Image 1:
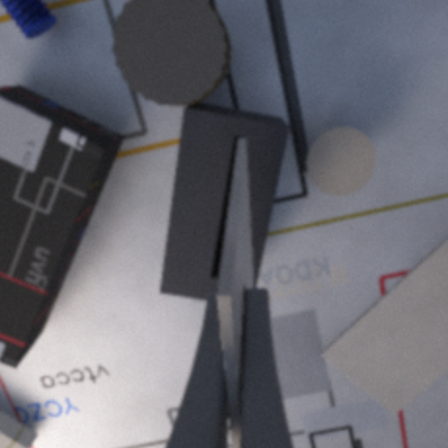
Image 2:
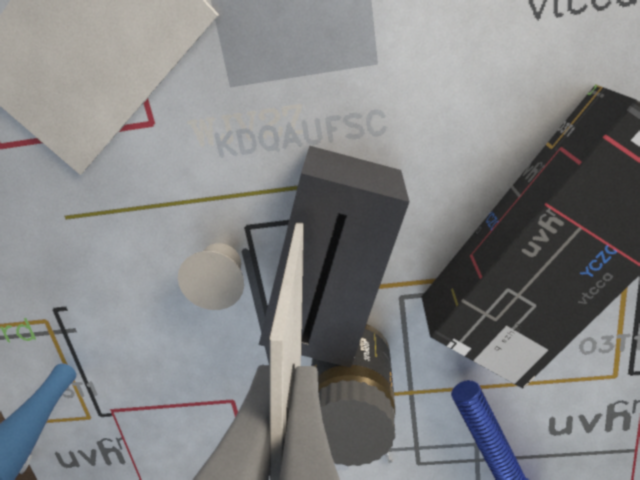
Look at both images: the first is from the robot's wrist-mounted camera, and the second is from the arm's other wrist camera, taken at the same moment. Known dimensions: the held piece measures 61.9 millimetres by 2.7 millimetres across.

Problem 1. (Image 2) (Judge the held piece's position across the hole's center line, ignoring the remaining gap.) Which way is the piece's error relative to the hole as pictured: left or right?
Left
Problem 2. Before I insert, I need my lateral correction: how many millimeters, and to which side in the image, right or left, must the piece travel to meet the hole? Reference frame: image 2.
8.4 mm, right
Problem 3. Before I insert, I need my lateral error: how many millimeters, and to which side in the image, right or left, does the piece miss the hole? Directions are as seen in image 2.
8.4 mm, left
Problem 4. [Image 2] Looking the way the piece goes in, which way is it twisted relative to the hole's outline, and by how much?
Counterclockwise, 13°
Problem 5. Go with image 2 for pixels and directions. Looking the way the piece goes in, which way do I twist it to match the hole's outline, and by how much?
Clockwise, 13°
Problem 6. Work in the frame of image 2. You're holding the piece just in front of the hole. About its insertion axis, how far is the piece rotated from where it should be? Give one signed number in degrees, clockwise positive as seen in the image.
-13°
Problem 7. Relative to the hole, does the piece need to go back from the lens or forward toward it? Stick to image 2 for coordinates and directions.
Forward toward the lens, 2.5 mm.
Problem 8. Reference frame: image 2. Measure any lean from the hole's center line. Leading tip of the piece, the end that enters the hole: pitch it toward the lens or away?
Toward the lens
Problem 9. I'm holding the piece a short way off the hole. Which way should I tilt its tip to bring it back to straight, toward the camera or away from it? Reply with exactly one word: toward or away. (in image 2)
toward
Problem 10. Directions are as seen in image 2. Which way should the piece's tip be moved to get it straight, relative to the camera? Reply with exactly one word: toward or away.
toward
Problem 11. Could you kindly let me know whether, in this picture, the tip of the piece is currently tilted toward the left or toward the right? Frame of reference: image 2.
The tip is tilted toward the left.
